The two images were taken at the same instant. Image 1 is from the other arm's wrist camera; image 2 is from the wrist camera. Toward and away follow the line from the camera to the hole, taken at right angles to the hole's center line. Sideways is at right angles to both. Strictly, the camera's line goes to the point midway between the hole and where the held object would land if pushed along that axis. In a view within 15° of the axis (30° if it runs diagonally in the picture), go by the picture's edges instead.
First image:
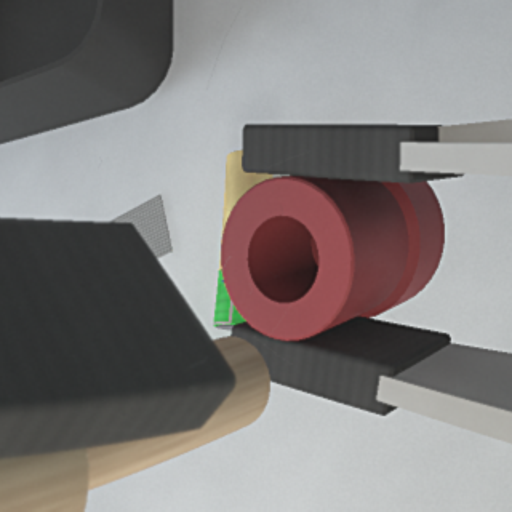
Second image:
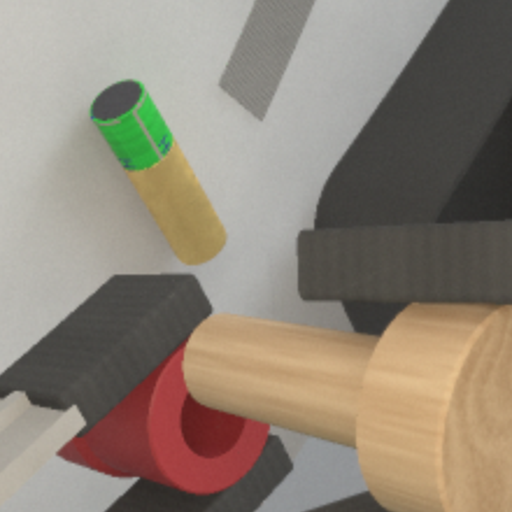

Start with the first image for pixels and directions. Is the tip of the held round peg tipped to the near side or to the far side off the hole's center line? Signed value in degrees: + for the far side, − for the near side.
+3

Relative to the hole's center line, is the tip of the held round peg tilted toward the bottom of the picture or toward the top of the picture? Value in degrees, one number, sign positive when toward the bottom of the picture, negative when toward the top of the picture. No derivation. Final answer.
+1

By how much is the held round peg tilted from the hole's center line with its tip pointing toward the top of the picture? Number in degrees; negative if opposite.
-1

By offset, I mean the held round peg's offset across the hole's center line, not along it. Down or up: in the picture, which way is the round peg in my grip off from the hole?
down

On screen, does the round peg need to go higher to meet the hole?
Yes
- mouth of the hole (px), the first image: [282, 259]
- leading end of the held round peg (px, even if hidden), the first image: [236, 380]
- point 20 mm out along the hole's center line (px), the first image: [204, 278]
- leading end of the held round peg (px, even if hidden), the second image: [214, 359]
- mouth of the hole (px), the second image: [214, 415]
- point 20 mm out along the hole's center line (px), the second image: [296, 432]
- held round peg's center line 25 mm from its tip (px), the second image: [334, 385]
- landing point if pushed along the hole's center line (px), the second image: [158, 352]
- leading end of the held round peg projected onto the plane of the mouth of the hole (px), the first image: [289, 358]
